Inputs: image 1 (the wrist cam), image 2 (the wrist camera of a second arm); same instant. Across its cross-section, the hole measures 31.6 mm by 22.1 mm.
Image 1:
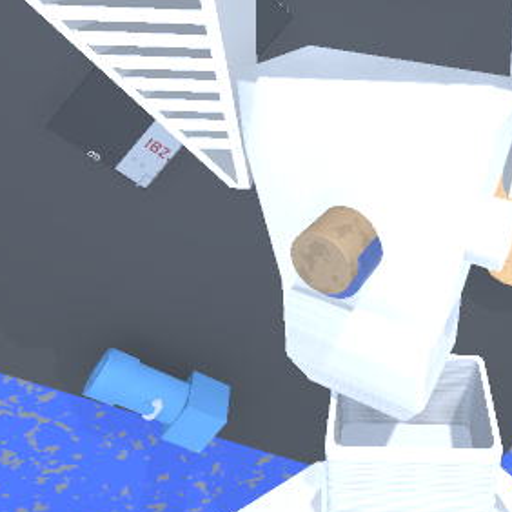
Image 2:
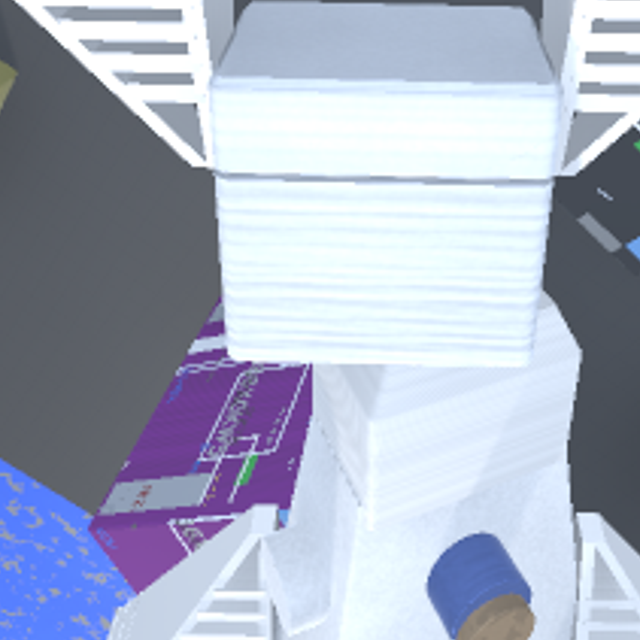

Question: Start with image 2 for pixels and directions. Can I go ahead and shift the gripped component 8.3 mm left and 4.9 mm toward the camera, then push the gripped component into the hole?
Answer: Not yet. Turn the gripped component 25° counterclockwise, as seen from its tail end. Then make that move, and guide it straight in.
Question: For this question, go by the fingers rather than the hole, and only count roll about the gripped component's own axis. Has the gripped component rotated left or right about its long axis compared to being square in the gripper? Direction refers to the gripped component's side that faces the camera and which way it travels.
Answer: Right
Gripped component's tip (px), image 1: (372, 371)
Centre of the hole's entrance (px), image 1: (411, 398)
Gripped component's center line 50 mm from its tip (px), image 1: (379, 165)
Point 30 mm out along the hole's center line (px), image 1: (418, 283)
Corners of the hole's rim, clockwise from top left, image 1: (341, 355), (477, 358), (496, 449), (331, 445)
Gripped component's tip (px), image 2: (447, 290)
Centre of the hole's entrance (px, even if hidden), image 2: (381, 296)
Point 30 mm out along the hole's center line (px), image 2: (377, 472)
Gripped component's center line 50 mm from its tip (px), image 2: (427, 557)
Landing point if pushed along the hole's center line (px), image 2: (448, 275)
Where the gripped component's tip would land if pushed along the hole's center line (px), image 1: (371, 379)
